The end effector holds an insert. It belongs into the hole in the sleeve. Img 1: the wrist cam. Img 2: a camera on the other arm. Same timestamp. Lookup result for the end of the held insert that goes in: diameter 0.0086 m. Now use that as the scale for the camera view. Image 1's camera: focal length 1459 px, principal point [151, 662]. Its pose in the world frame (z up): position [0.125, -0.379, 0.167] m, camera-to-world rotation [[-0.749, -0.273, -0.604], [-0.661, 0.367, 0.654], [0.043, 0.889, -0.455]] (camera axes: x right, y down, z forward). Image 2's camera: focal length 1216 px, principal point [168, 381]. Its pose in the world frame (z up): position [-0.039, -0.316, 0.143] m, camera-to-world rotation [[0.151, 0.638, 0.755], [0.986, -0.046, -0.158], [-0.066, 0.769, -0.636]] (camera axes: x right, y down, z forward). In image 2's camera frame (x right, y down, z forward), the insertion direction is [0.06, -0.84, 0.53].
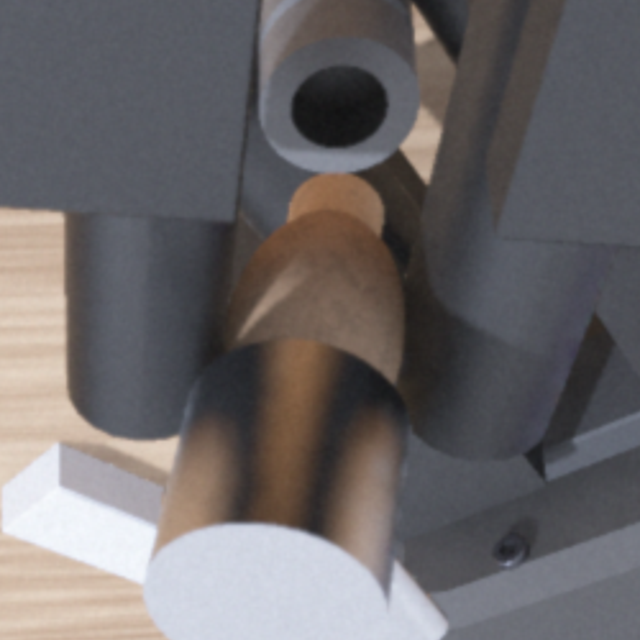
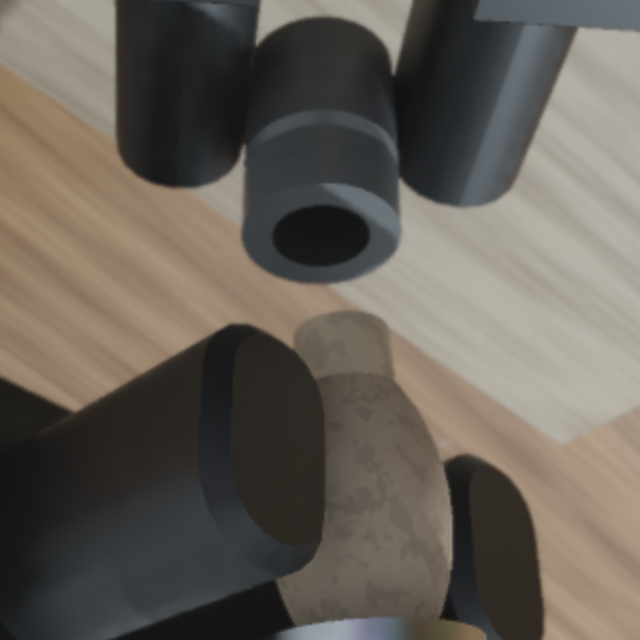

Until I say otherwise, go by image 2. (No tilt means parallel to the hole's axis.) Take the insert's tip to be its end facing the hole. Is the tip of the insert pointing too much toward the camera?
Yes
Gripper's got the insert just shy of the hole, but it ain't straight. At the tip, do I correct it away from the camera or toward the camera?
Away
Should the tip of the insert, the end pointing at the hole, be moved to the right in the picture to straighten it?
Yes
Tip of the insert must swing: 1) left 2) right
2
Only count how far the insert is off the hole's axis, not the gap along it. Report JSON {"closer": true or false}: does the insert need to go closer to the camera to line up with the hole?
{"closer": false}
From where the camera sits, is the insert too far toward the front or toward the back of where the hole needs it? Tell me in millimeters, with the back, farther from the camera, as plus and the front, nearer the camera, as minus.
-1.2 mm
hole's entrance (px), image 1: [339, 108]
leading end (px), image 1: [336, 210]
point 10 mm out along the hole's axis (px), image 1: [341, 177]
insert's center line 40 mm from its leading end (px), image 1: [276, 535]
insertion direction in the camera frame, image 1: [0.04, -0.84, 0.54]
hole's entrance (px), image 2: [320, 236]
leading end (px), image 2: [340, 331]
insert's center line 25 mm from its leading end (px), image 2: [365, 607]
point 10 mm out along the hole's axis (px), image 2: [321, 322]
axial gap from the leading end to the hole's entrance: 12.0 mm
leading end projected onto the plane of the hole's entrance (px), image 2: [338, 227]
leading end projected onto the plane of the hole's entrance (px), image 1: [334, 126]
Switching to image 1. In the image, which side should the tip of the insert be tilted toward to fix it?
Left
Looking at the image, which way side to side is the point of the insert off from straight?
Right
